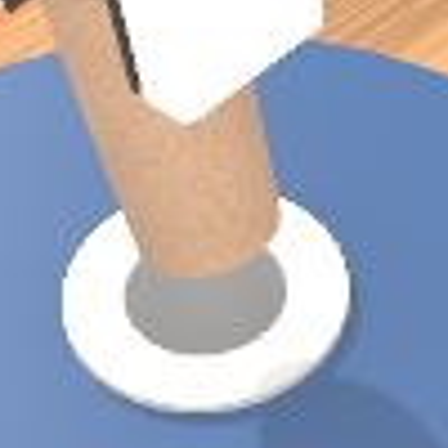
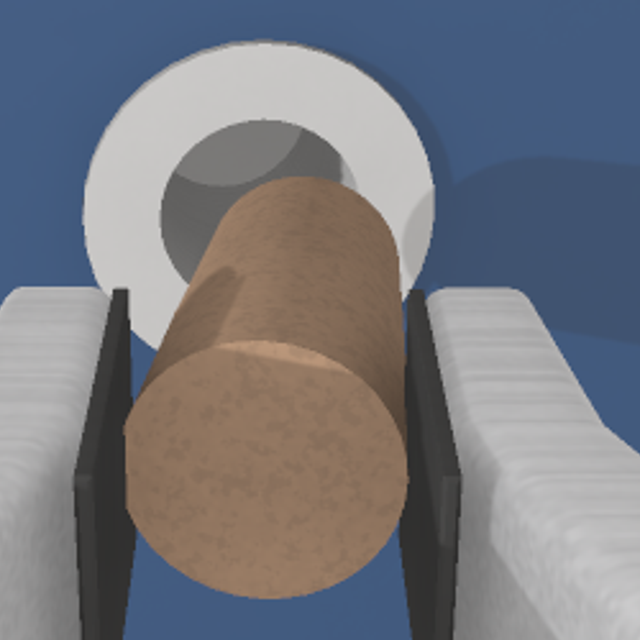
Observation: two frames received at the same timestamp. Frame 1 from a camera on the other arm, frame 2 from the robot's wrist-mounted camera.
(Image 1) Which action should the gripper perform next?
Swing the gripped stopper's rear end 7° right and 9° toward the camera, pivoting on its tip. Move the gripped stopper 1.3 mm left and 1.8 mm away from the camera. Then slide it straight in.
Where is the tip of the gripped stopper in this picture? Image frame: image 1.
(208, 226)
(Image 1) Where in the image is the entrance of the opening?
(205, 292)
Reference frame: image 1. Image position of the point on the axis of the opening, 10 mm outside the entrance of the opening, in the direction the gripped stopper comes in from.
(196, 231)
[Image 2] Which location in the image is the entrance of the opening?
(261, 217)
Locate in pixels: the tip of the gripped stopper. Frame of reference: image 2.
(304, 266)
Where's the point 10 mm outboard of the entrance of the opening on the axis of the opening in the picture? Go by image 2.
(274, 256)
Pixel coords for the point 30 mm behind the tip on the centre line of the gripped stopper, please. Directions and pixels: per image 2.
(271, 429)
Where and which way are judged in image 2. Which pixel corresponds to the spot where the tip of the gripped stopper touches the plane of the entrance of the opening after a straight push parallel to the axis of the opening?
(285, 217)
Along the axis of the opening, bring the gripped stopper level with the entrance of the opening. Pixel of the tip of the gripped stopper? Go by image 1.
(218, 302)
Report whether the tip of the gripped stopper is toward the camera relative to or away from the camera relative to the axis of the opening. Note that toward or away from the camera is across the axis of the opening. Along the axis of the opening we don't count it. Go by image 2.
away
